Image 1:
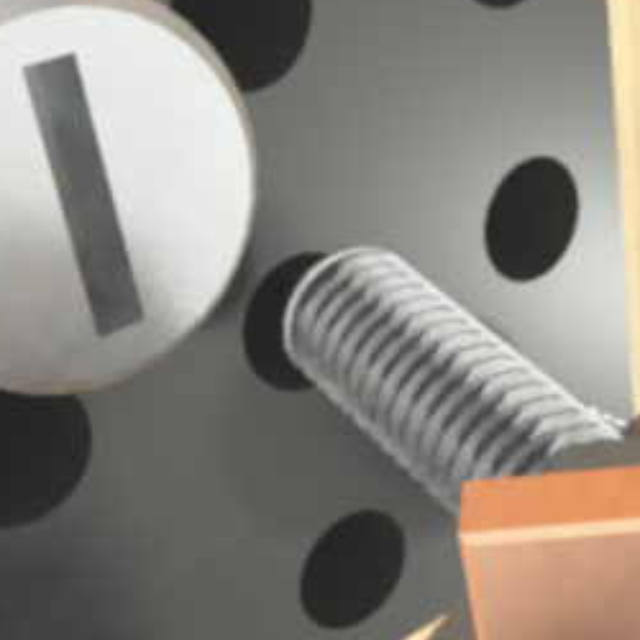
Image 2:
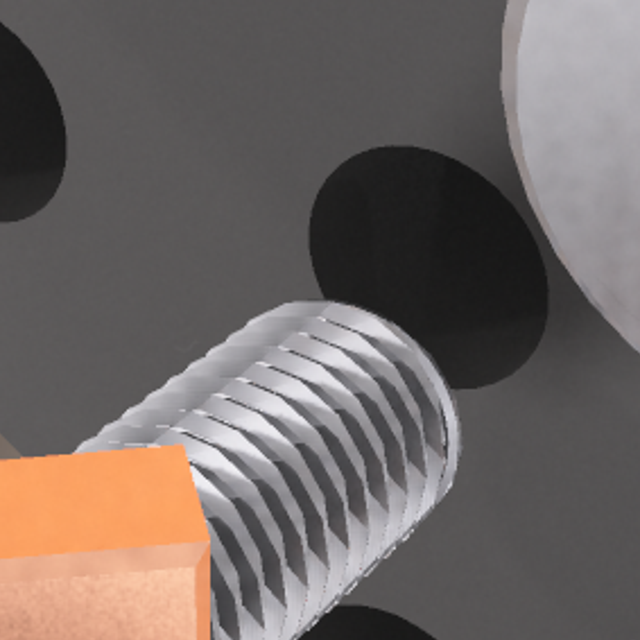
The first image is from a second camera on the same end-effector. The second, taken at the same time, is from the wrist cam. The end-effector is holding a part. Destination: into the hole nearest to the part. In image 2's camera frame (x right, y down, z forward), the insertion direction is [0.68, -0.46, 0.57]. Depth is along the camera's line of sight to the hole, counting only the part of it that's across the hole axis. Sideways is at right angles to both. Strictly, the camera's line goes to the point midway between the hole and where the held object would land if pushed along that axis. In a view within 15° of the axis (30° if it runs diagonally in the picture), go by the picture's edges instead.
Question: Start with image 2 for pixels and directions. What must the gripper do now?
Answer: Tilt the part's back end 11° away from the camera, pivoting on its tip. Move the part 4.6 mm up in the image and 4.6 mm towards the camera. Then slide it straight in.
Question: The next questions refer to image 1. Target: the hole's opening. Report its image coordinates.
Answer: [305, 322]
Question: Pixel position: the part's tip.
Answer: [344, 308]
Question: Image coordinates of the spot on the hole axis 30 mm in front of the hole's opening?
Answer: [437, 387]
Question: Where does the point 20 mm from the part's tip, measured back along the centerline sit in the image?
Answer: [426, 380]
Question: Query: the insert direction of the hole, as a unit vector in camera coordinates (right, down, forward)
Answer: [-0.69, -0.33, 0.64]
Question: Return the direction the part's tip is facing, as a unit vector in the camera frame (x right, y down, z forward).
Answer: [-0.61, -0.50, 0.61]
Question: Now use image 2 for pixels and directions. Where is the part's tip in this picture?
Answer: [342, 417]
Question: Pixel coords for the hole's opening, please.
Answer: [425, 269]
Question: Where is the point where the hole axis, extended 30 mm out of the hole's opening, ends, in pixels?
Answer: [201, 450]
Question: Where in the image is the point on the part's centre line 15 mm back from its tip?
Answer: [251, 491]
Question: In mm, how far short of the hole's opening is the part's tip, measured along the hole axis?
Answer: 12.5 mm
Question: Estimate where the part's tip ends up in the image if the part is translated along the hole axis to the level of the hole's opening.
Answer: [429, 343]
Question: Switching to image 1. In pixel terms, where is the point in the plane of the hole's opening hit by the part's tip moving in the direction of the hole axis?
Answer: [291, 283]
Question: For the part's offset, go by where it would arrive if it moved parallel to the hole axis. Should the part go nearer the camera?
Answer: No
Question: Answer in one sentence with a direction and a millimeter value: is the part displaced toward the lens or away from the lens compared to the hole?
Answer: It is displaced 5.1 mm toward the lens.
